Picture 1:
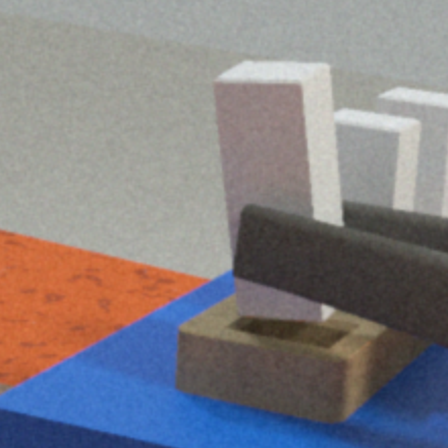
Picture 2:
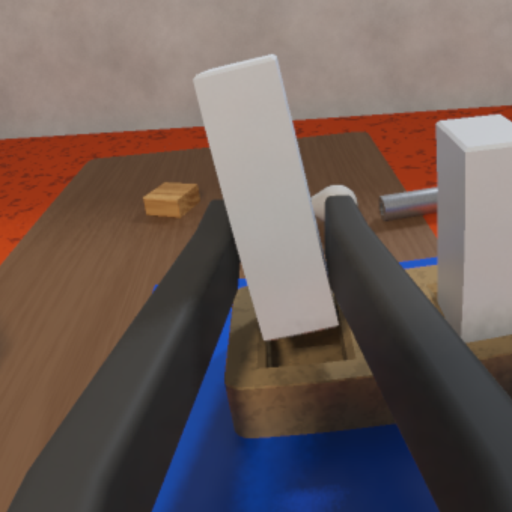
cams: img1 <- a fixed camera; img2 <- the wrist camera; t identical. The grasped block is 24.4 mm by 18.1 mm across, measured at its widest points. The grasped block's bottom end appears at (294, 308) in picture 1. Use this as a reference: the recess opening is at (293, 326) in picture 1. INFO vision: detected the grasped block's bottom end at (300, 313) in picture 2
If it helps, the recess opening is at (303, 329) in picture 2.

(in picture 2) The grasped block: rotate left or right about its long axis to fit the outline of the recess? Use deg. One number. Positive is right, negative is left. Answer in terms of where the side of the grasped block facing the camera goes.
0

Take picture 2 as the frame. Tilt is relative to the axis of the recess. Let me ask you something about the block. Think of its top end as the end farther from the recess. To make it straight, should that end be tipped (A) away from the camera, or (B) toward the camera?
B

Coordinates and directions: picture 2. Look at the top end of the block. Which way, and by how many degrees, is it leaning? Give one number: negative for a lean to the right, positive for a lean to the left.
+8°

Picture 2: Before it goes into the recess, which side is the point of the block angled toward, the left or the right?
It's angled toward the right.

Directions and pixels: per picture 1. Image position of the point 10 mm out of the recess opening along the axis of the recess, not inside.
(295, 290)

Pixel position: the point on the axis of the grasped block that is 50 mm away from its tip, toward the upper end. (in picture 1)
(276, 127)

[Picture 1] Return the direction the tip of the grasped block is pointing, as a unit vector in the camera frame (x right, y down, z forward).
[0.07, 0.94, 0.33]

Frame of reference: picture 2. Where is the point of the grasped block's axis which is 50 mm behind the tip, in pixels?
(252, 125)

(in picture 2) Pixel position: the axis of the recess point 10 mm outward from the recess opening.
(300, 297)

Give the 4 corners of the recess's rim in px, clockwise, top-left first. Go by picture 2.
(265, 306), (337, 299), (347, 355), (264, 363)

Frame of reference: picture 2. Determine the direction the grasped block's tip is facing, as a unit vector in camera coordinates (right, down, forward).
[0.23, 0.97, 0.12]

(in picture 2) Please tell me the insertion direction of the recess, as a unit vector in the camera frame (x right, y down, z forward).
[0.10, 0.97, 0.24]

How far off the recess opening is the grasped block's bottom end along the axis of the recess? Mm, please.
5 mm

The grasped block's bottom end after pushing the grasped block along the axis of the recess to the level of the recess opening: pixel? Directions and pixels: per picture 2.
(302, 329)

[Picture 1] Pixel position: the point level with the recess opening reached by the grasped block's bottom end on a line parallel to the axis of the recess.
(292, 326)
